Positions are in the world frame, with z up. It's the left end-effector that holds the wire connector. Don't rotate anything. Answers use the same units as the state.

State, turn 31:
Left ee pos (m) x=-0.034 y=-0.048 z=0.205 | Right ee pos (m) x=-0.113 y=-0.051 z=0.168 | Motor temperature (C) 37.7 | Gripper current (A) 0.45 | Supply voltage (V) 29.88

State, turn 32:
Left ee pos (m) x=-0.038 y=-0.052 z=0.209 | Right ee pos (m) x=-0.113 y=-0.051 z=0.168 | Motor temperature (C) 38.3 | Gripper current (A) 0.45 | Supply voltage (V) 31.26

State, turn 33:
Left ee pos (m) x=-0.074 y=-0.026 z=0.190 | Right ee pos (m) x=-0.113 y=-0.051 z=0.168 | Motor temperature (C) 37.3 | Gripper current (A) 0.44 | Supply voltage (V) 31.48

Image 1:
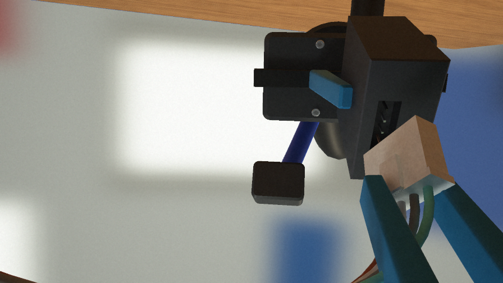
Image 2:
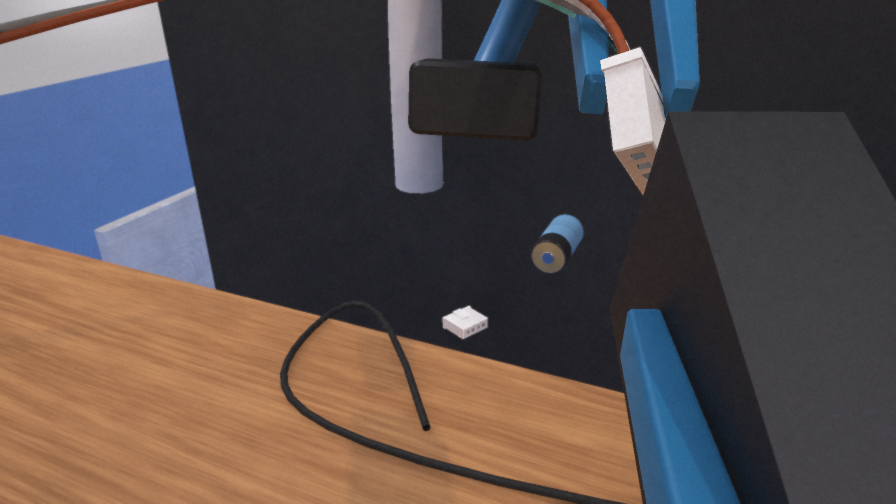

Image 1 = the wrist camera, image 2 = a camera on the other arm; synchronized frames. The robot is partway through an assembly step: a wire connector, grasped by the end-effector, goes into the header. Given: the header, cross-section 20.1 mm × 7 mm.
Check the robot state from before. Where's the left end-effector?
x=-0.074 y=-0.026 z=0.190
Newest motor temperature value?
37.3 C
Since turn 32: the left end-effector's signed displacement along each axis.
x=-0.036 y=0.026 z=-0.019
